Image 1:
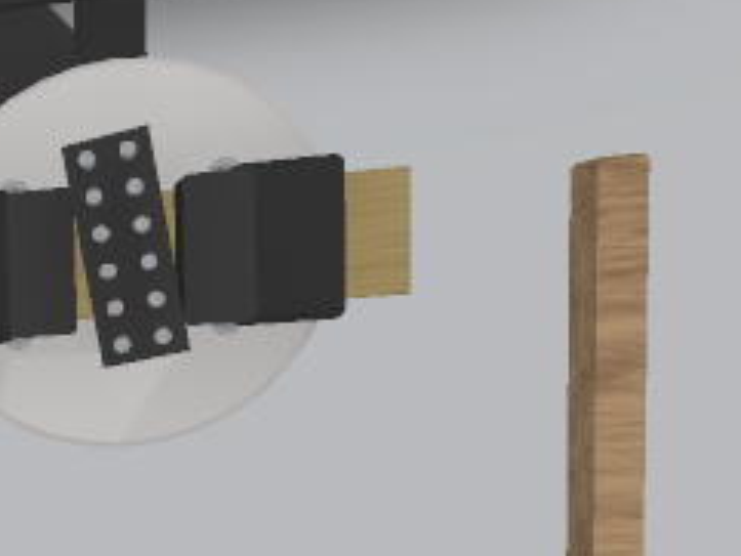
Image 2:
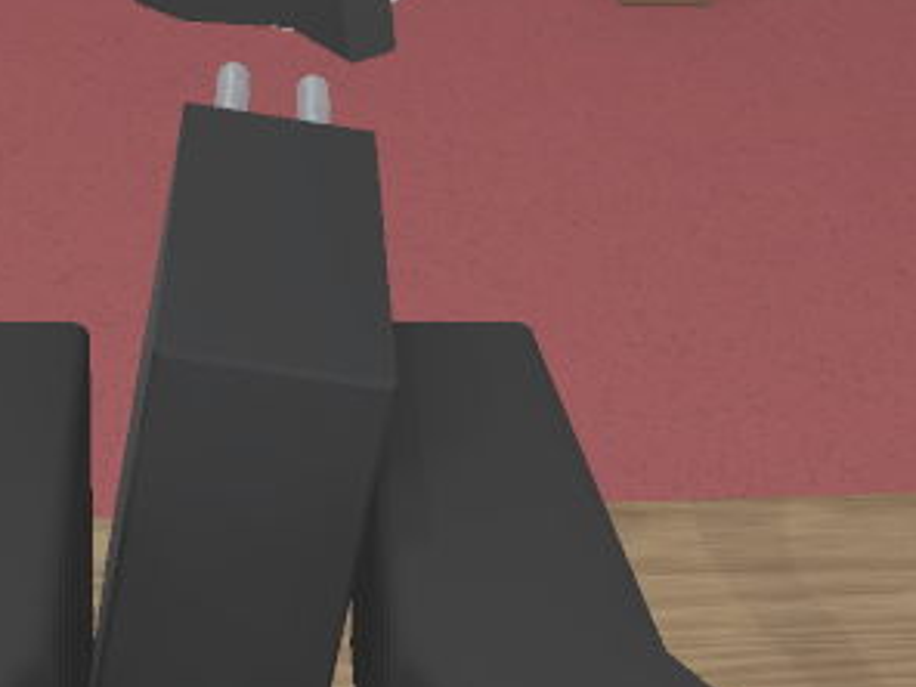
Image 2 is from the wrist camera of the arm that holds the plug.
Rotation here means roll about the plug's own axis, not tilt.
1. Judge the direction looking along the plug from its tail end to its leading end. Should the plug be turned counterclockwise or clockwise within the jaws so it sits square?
Counterclockwise
